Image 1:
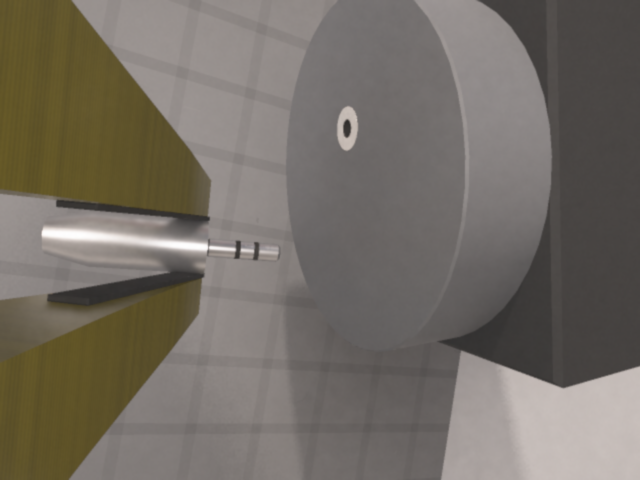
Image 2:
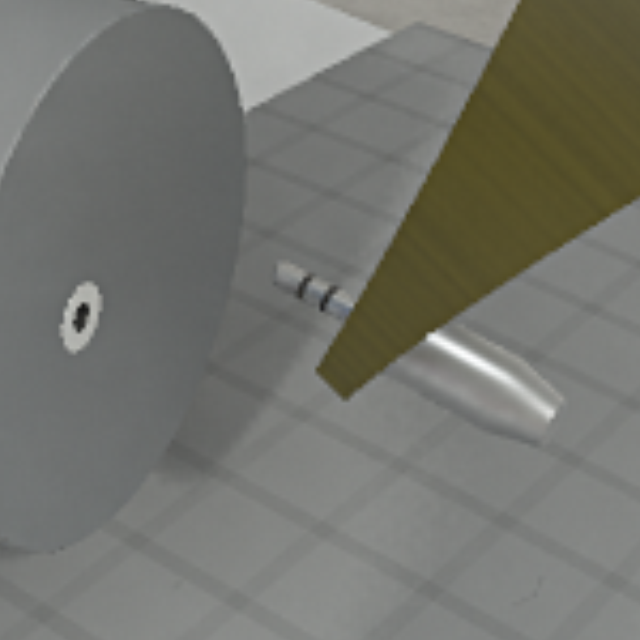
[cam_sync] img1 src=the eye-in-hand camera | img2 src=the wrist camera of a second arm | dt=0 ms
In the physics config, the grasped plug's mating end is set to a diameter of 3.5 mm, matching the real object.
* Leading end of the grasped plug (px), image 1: (279, 253)
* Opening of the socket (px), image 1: (347, 128)
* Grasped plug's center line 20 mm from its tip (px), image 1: (172, 244)
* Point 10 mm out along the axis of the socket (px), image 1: (300, 127)
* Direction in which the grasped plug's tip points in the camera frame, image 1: [0.95, 0.09, 0.29]
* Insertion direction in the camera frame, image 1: [0.90, -0.06, 0.42]
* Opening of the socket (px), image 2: (81, 317)
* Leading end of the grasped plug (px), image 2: (277, 271)
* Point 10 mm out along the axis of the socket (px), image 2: (155, 337)
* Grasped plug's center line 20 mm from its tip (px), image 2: (410, 343)
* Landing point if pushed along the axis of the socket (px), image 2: (178, 245)
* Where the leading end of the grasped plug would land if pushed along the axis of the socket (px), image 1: (343, 247)
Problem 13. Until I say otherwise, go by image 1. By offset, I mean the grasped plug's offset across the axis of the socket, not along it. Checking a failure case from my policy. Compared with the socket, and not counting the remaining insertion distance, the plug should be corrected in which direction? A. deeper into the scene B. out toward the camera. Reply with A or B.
B
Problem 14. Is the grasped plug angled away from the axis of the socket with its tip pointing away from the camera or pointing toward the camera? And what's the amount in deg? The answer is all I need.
8.8 degrees toward
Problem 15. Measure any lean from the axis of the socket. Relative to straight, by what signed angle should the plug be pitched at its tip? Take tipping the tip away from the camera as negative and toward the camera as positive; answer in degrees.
-8.8°
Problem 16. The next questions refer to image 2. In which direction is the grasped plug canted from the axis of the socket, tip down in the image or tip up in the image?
Up
